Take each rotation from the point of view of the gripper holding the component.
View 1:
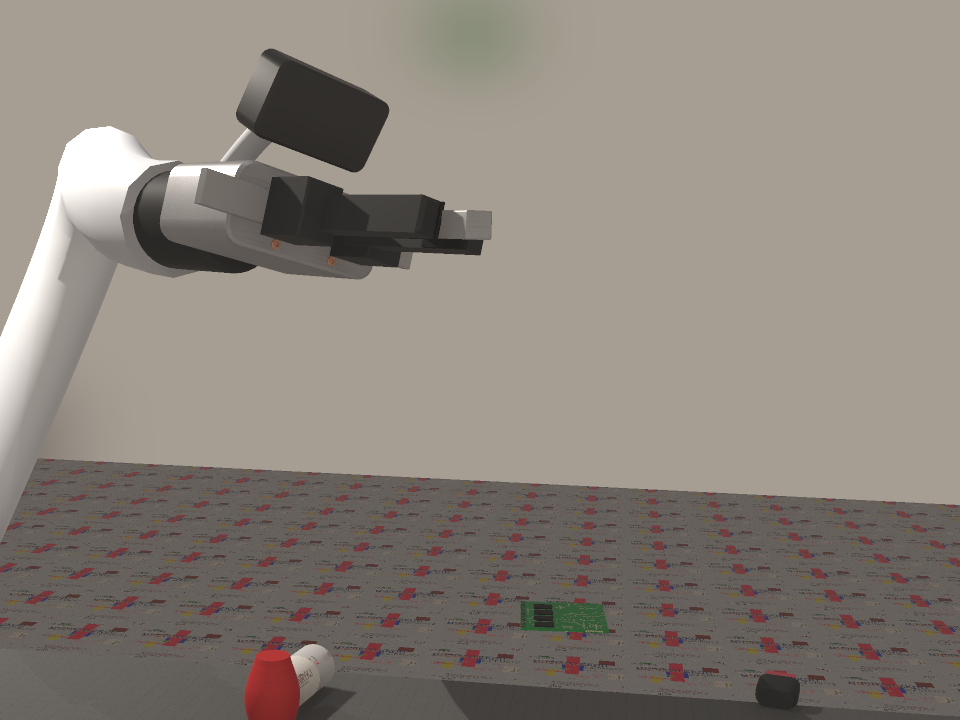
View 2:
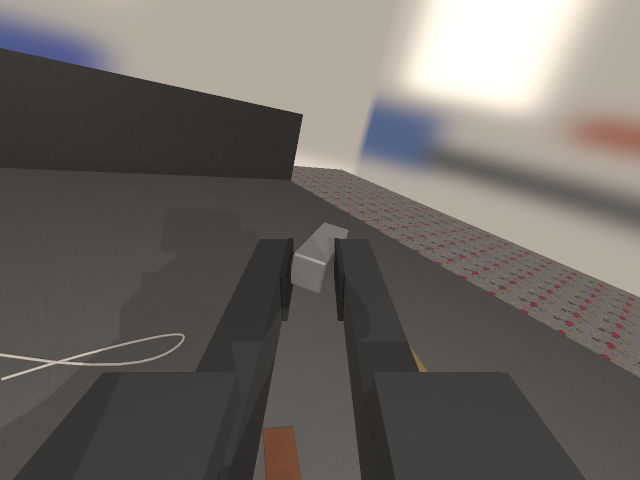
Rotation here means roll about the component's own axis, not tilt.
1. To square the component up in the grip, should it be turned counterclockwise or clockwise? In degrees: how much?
13° counterclockwise

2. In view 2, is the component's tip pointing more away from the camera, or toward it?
Away

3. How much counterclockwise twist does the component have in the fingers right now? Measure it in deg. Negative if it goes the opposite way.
-13
